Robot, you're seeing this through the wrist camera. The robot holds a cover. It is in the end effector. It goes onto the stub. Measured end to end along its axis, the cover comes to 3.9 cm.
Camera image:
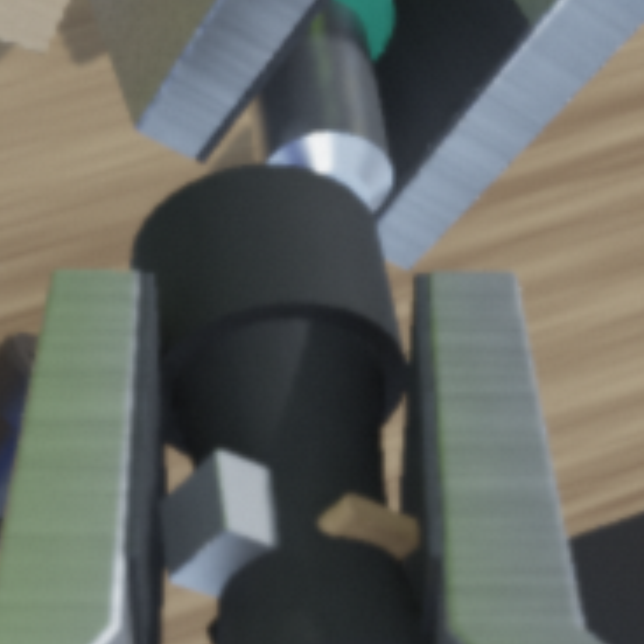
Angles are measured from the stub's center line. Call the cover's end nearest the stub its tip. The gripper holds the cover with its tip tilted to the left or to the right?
The tip is tilted to the left.
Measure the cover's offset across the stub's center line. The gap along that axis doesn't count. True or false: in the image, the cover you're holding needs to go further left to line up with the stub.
False
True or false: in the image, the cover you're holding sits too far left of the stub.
True
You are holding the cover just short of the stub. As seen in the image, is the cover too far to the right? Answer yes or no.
No
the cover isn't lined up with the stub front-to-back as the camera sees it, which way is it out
forward, toward the camera
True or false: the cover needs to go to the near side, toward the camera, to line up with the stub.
False
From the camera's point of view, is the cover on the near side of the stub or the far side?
The near side.
